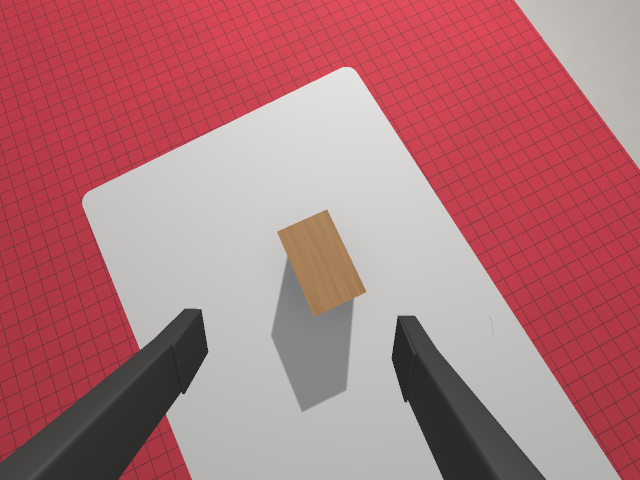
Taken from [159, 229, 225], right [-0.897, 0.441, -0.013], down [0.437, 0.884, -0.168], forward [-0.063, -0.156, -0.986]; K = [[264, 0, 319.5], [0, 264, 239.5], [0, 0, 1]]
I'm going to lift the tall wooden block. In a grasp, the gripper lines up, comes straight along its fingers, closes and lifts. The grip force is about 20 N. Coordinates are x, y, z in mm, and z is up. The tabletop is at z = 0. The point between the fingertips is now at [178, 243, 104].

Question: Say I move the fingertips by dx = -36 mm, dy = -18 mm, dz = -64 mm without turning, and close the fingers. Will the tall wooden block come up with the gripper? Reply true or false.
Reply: true
